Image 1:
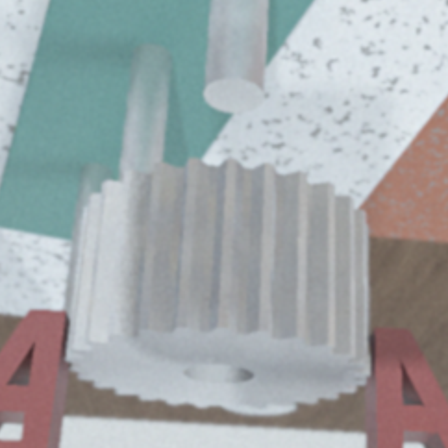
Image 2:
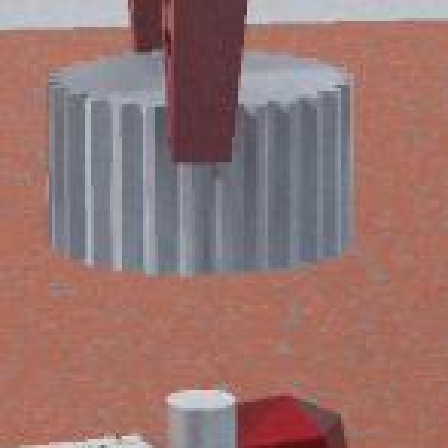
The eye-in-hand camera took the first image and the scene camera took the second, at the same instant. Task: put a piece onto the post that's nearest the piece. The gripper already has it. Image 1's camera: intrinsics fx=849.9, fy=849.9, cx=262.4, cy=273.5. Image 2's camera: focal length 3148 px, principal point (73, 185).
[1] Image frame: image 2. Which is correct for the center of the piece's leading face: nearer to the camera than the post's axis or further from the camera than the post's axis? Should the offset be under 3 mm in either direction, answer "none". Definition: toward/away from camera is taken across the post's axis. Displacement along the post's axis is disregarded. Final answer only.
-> none
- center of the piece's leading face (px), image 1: (226, 227)
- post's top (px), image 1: (234, 96)
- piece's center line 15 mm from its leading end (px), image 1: (221, 329)
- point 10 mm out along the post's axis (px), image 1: (230, 154)
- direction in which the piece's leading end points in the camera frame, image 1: [0.03, -0.93, 0.37]
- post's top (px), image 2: (200, 399)
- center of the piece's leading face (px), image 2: (199, 238)
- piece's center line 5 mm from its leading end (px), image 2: (199, 200)
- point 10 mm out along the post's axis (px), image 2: (200, 326)
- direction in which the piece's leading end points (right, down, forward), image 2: [0.01, 0.97, 0.23]
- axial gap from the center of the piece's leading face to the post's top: 22 mm
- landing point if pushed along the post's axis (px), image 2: (201, 399)
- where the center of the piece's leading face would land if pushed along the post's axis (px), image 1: (234, 96)
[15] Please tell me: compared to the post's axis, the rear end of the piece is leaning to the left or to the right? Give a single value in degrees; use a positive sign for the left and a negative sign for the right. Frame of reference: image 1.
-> 0
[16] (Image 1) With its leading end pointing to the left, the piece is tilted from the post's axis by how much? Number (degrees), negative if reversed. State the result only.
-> 0
